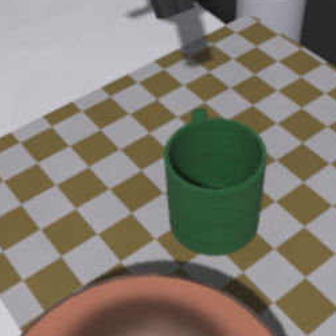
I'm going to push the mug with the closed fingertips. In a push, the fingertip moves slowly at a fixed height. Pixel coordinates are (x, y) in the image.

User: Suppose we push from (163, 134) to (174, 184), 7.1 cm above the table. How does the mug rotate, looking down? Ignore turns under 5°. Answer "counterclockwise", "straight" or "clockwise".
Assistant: counterclockwise

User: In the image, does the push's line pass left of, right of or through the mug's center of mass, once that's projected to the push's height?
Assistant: Left of it
